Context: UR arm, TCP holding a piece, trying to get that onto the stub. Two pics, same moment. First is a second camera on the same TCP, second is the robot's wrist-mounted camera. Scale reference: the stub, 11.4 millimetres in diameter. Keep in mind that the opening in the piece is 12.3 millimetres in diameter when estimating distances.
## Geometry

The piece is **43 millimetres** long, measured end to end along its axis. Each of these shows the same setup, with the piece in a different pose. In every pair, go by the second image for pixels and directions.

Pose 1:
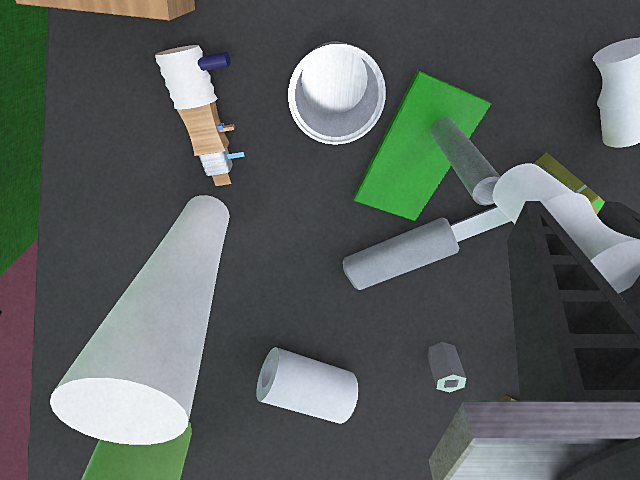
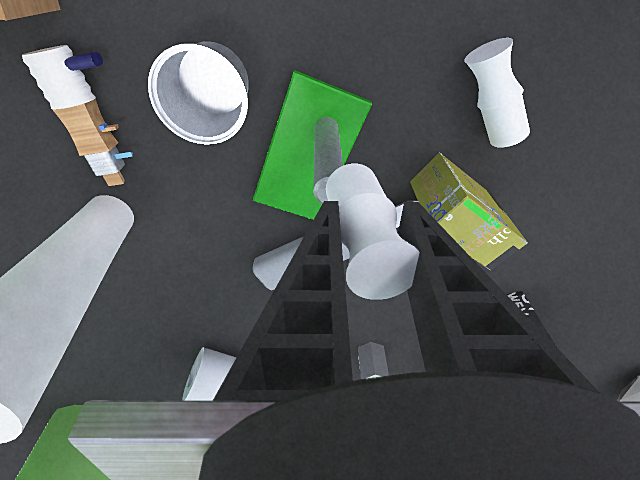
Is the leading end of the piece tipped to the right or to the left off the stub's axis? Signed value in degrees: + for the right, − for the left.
-7

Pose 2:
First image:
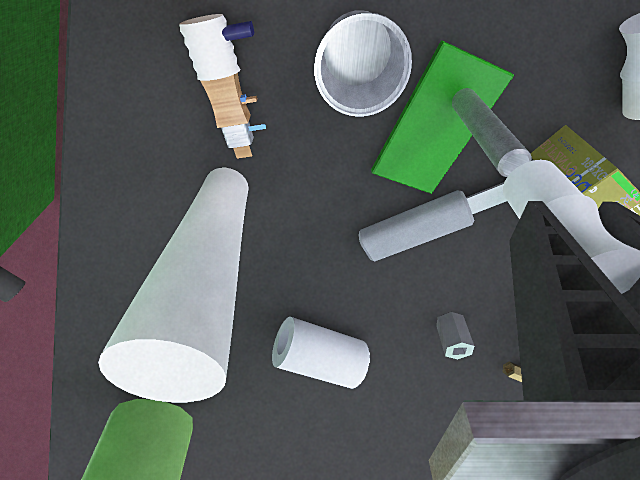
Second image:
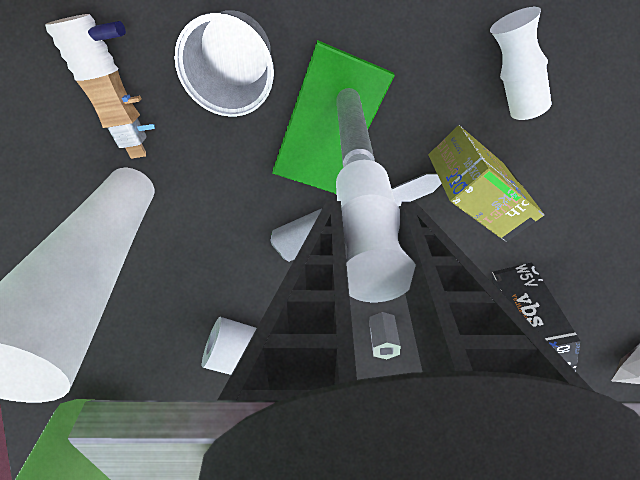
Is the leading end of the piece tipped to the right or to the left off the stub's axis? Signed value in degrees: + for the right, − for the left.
0

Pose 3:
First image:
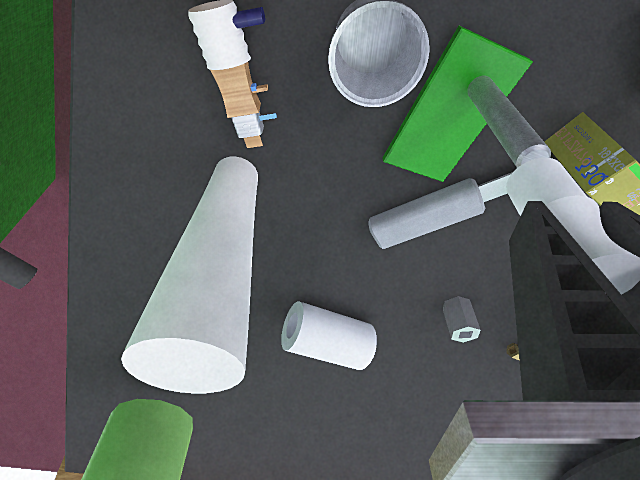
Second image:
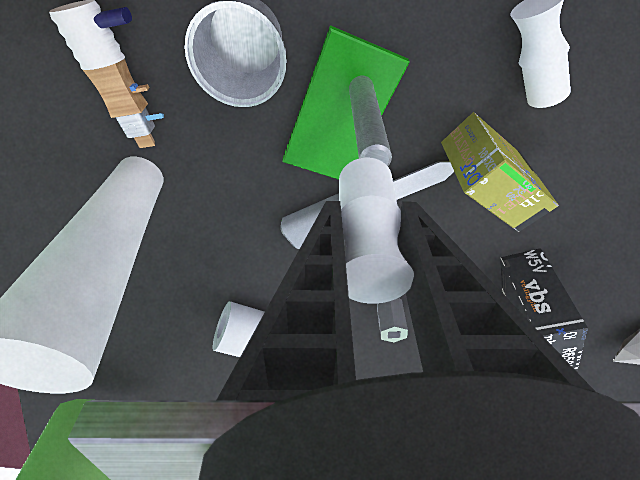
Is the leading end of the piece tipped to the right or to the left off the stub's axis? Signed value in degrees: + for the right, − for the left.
2

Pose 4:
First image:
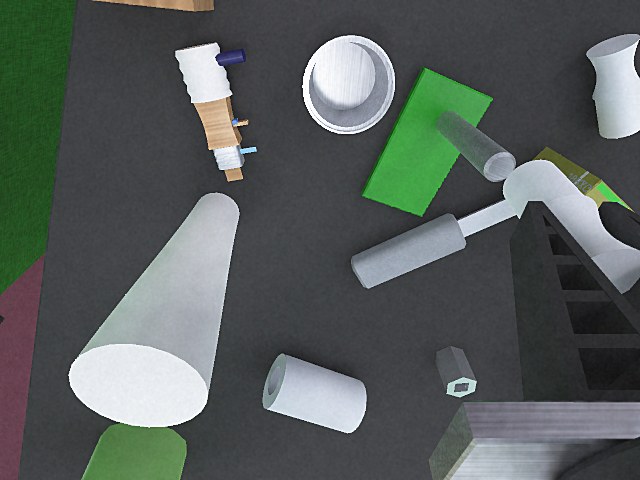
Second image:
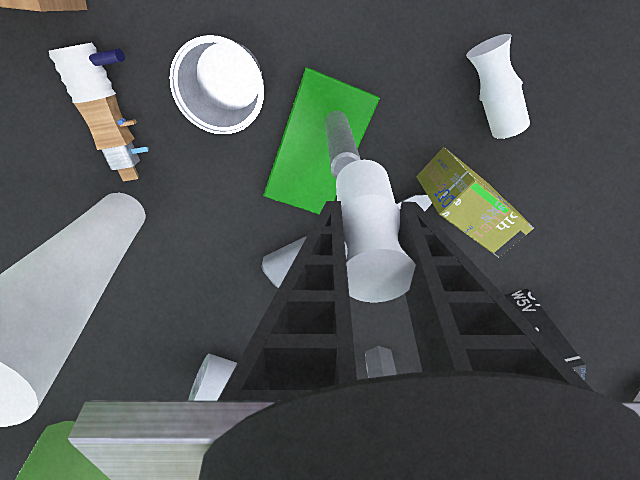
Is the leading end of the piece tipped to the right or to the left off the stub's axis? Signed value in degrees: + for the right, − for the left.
3
